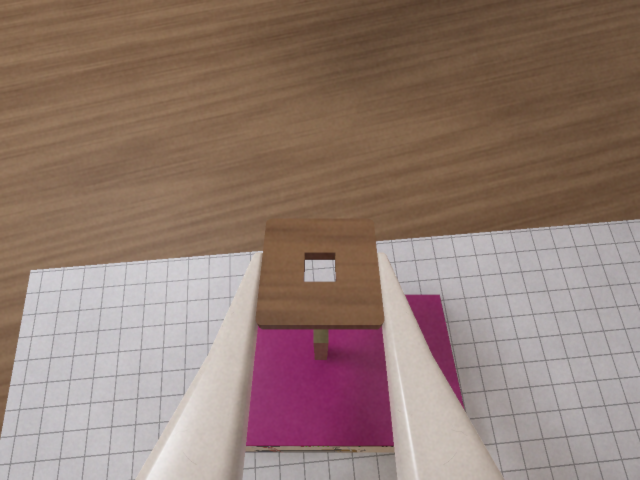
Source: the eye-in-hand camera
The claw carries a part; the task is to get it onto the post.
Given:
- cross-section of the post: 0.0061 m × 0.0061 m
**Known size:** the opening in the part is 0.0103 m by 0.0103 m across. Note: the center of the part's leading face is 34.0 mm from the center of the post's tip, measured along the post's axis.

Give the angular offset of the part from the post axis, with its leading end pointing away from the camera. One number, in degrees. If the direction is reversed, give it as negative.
0.0
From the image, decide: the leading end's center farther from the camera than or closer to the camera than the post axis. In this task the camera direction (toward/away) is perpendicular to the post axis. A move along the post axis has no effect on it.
Farther
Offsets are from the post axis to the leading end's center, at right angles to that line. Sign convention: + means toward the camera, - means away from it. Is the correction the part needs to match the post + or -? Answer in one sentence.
The correction is +.
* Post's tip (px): [320, 335]
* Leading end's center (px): [319, 273]
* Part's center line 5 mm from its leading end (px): [319, 266]
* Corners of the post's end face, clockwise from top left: [313, 327], [328, 327], [328, 342], [313, 342]
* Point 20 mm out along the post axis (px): [321, 320]
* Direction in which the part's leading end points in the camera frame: [0.00, 0.53, 0.85]
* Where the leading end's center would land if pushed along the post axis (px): [320, 307]
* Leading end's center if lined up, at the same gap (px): [321, 306]
